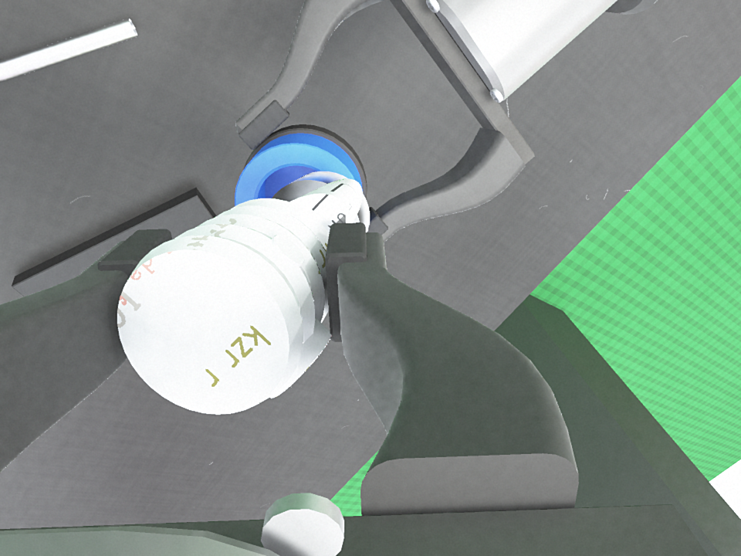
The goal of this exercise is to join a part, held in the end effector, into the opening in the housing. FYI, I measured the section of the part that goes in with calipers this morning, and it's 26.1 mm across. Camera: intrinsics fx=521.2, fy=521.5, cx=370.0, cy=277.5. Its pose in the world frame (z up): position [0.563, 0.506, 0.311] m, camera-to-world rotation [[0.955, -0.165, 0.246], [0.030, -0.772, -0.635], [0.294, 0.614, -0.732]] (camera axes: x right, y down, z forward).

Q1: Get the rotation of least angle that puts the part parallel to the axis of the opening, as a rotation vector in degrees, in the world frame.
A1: [7, 8, 0]

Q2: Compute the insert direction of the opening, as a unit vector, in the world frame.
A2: [0.29, -0.23, -0.93]

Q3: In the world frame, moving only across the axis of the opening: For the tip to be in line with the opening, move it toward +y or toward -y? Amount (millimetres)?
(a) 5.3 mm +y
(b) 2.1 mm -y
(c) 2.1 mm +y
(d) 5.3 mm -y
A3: b

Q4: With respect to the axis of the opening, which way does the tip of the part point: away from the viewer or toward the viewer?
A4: Away

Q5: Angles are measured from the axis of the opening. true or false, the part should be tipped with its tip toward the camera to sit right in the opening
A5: true

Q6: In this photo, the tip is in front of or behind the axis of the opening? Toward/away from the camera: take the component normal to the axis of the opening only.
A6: In front

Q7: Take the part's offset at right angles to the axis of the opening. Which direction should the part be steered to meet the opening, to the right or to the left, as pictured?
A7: It should be steered to the left.

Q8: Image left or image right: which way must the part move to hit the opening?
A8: Image left

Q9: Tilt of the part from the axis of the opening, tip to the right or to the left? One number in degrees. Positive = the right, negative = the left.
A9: 10.1

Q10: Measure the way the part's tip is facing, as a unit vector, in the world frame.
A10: [0.42, -0.34, -0.84]

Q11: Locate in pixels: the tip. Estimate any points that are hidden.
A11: [326, 215]

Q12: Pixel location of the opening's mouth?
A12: [298, 207]

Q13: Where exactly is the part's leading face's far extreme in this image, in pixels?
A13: [314, 253]

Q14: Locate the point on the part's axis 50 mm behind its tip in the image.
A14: [271, 268]

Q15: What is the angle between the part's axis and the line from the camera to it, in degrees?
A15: 17.9°

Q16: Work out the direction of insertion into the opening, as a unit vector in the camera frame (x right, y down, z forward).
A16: [0.00, -0.44, 0.90]

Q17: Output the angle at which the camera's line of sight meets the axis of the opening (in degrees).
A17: 20.0°

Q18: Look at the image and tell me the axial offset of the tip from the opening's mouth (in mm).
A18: 12.6 mm

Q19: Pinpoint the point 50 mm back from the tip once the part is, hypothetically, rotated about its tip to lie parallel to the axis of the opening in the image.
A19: [308, 296]

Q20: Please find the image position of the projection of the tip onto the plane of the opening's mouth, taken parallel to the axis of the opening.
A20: [329, 202]
